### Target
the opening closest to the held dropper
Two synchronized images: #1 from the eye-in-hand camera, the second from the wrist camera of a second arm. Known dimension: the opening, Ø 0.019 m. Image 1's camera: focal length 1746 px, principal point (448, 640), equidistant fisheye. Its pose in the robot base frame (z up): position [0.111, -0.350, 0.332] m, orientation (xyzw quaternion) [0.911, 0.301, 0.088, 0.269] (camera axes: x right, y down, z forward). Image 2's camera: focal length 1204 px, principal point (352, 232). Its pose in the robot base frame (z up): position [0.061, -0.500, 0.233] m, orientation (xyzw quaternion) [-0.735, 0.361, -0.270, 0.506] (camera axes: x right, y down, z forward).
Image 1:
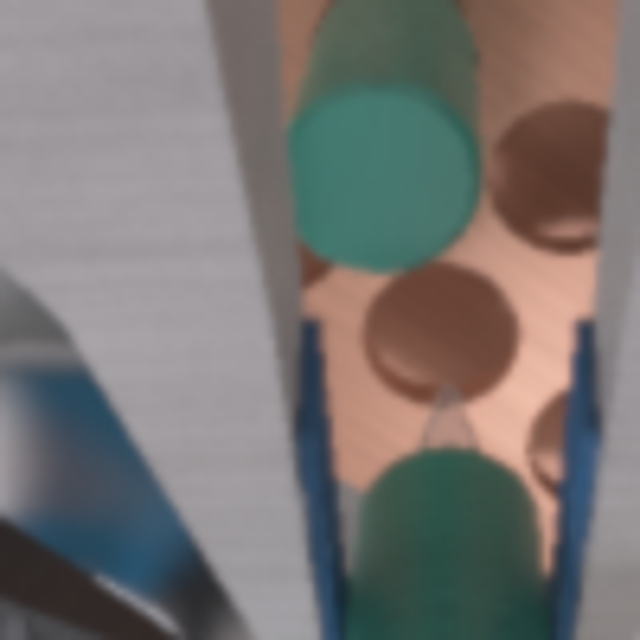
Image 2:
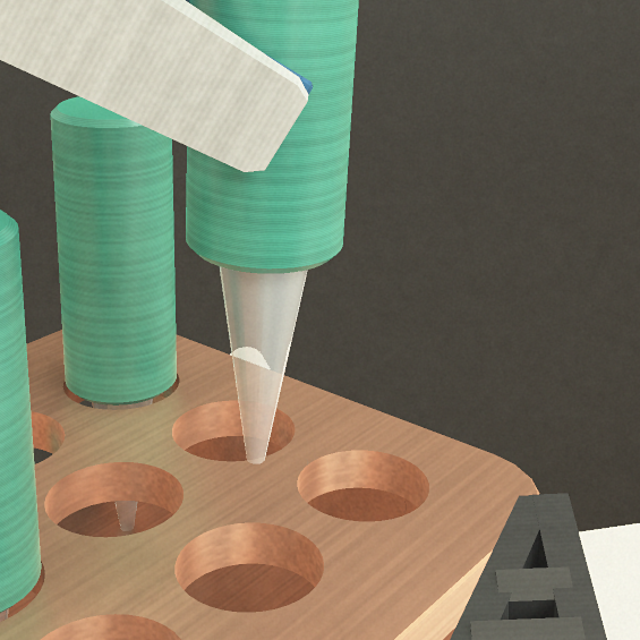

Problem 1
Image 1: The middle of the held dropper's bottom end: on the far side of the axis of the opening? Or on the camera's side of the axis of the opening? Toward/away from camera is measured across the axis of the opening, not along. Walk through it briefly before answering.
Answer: Image 1: tip at (449, 393), opening at (441, 336)
Image 2: tip at (255, 459), opening at (249, 564)
Let g be the gap along the axis, d the offset away from image 1's camera, and s the offset to the right in image 1
s ≈ 0.9 mm
In image 1 it looks 6.3 mm out along the axis: 0.39 g + 0.92 d - 0.01 s = 6.3
In image 2 it looks 12.6 mm out along the axis: 0.81 g - 0.05 d + 0.58 s = 12.6
Solving: g = 14.9 mm, d = 0.5 mm
Final answer: far side
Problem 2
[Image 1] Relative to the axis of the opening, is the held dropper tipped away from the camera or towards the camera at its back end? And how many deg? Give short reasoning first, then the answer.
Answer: If it were straight, the held dropper would be seen about 25° from end-on
It's seen about 27° from end-on
Its back end leans 27 - 25 = 2° away from the camera, so its tip points towards the camera
Final answer: 2° away
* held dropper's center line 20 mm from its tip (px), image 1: (448, 481)
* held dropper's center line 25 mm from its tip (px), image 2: (263, 272)
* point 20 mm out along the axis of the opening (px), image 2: (250, 426)
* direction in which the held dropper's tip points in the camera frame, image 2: [-0.06, 0.94, 0.34]
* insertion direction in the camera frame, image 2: [-0.03, 0.94, 0.34]
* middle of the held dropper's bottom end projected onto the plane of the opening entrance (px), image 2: (255, 560)
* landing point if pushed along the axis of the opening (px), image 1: (449, 341)
